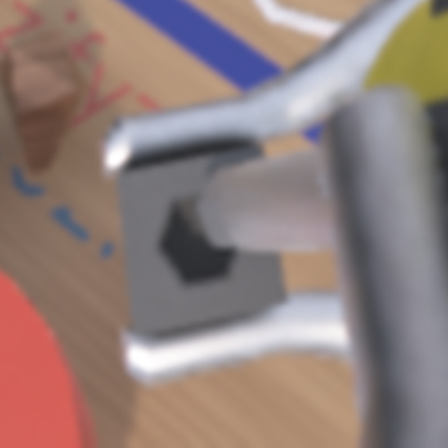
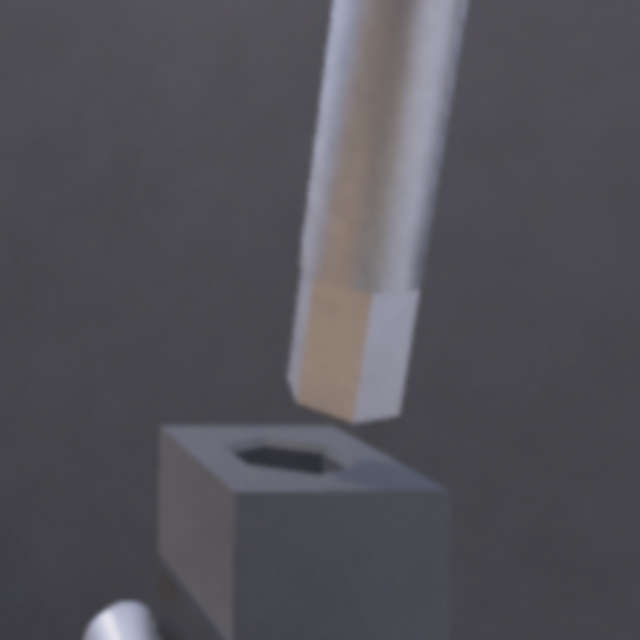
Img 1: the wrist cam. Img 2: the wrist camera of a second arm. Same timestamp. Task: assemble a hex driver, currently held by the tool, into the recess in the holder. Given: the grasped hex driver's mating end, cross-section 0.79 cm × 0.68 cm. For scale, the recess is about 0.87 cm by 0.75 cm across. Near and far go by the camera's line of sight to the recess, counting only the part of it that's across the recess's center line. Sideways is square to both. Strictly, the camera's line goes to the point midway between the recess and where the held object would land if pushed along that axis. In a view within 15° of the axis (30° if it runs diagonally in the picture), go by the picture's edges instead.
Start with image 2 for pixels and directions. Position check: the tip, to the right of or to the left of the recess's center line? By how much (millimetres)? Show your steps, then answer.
Tip at (340,401), recess at (289,454)
Gap along the axis ≈ 4.9 mm
Pushed straight in, it lands at (340,469)
Its miss has a component of 51.5 px to the right
Scale that way ≈ 14.52 px/mm
Offset = 51.5 / 14.52 = 3.5 mm
=> Right, 3.5 mm

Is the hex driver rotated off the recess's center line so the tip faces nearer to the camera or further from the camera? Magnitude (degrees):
Further, 14°

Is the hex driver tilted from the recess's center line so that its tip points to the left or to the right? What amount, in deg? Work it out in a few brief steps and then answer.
Tip at (340,401)
20 mm back along its center line: (379,134)
If it were straight, that would be at (342,127)
The difference has a component of 34.2 px to the right
At about 15.44 px/mm, that's 34.2 / 15.44 = 2.2 mm
Its back end leans asin(2.2 / 20) = 6° that way, so its tip points to the left
=> Left, 6°

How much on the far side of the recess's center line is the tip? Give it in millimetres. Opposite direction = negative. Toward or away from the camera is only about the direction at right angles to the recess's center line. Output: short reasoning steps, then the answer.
Tip at (340,401), recess at (289,454)
Gap along the axis ≈ 4.9 mm
Pushed straight in, it lands at (340,469)
Its miss has a component of 8.3 px nearer to the camera
Scale that way ≈ 3.7 px/mm
Offset = 8.3 / 3.7 = 2.2 mm
=> -2.2

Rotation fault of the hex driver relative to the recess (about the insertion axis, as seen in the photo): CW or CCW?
CW

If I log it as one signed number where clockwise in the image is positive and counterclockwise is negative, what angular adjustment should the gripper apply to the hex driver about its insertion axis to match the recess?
-15°

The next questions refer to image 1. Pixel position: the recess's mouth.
(200,238)

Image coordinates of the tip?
(231,208)

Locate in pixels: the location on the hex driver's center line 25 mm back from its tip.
(307,199)

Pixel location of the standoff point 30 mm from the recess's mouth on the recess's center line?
(200,249)

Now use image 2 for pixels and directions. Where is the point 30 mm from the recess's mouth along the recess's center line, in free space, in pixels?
(292,63)

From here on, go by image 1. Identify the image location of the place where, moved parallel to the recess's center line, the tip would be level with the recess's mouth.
(230,207)
